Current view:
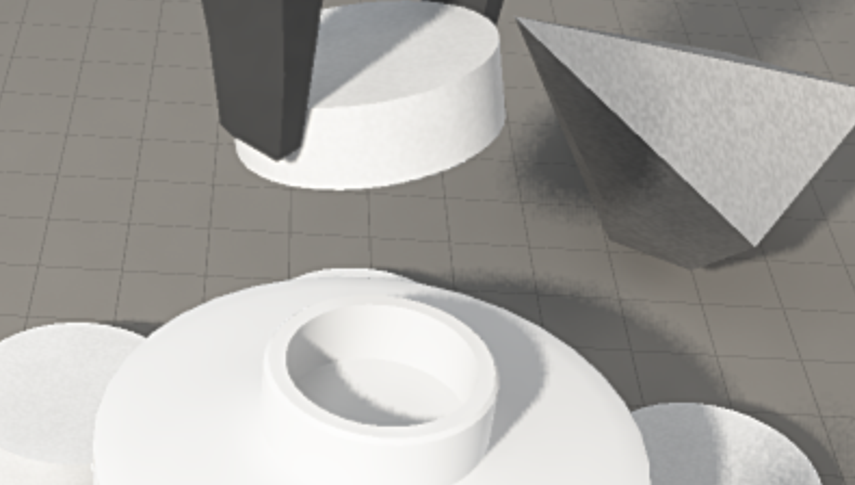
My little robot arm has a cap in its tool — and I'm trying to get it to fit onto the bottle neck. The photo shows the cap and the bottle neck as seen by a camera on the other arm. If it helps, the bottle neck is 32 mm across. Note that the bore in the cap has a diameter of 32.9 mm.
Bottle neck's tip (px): (382, 363)
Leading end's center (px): (369, 130)
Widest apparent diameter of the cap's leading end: 269 px
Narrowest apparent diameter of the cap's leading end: 109 px
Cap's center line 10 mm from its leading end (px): (361, 61)
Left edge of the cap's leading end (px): (237, 141)
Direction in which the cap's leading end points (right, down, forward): [0.14, 0.84, 0.52]
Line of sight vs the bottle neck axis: 52°
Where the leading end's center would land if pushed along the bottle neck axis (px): (355, 268)

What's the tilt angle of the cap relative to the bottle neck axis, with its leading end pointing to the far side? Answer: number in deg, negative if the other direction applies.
-6

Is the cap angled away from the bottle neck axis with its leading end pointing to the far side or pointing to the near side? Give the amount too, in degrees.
6° to the near side

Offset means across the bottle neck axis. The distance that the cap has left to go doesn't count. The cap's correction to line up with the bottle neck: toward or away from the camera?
Toward

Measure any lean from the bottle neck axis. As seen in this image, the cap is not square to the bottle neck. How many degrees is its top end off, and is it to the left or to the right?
12 degrees, to the left

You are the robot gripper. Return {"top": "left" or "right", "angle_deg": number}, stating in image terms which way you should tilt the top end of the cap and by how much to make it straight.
{"top": "right", "angle_deg": 12}
